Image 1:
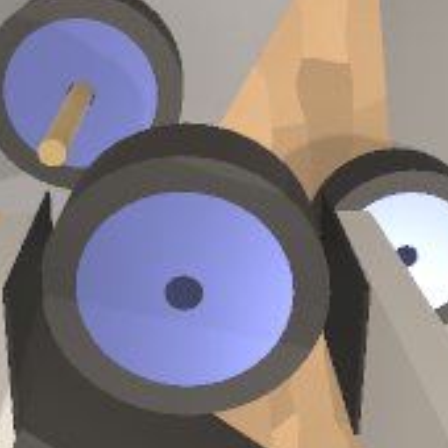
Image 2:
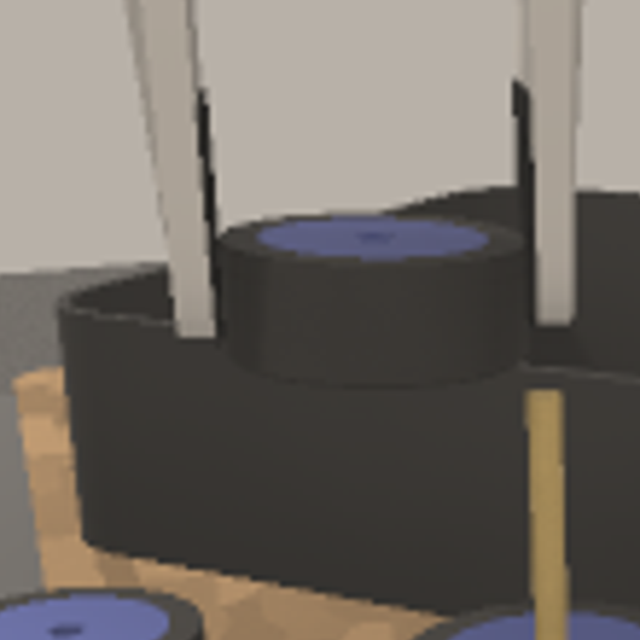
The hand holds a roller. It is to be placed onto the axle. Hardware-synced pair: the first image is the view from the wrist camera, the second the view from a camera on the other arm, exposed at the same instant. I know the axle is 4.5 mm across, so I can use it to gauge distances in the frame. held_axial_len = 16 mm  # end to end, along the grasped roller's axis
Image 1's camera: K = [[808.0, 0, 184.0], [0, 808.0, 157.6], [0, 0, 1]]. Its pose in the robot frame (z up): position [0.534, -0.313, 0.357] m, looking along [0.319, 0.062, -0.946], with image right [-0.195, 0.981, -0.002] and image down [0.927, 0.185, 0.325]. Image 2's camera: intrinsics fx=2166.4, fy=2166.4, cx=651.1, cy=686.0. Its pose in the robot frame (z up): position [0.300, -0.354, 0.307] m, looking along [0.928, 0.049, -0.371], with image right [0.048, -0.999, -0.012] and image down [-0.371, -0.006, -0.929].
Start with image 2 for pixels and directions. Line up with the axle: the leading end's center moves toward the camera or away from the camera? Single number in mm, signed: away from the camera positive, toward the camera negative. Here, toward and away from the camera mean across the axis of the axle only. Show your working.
Image 2: leading end at (375, 355), axle at (543, 394)
Image 1: leading end at (188, 244), axle at (52, 153)
Let g be the gap along the axis, d the offset away from image 2's camera, and s the offset to the right in image 2
s ≈ -22.1 mm
In image 2 it looks 5.7 mm out along the axis: 0.97 g + 0.24 d + 0.01 s = 5.7
In image 1 it looks 3.7 mm out along the axis: 0.35 g + 0.85 d + 0.38 s = 3.7
Solving: g = 2.9 mm, d = 13.0 mm
Answer: -13.0
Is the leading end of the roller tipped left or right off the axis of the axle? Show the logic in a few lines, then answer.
Leading end at (375, 355)
10 mm back along its center line: (374, 282)
If it were straight, that would be at (371, 282)
The difference has a component of 3.5 px right
At about 7.52 px/mm, that's 3.5 / 7.52 = 0.5 mm
Its tail end leans asin(0.5 / 10) = 3° that way, so its leading end points left
Answer: Left
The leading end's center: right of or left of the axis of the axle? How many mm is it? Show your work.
Leading end at (375, 355), axle at (543, 394)
Gap along the axis ≈ 2.8 mm
Pushed straight on, it lands at (376, 376)
Its miss has a component of 166.0 px left
Scale that way ≈ 7.51 px/mm
Offset = 166.0 / 7.51 = 22.1 mm
Answer: Left, 22.1 mm
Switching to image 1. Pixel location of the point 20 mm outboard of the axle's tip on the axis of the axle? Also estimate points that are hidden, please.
(28, 201)
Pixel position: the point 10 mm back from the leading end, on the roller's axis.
(185, 273)
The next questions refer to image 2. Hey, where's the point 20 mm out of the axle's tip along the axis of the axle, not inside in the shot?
(539, 240)
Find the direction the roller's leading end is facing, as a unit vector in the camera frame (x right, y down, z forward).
[-0.03, 0.93, 0.36]
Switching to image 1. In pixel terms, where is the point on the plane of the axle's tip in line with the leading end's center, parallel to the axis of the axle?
(188, 236)
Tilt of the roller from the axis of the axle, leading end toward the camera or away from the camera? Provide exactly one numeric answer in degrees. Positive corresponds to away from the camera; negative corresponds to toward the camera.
-1
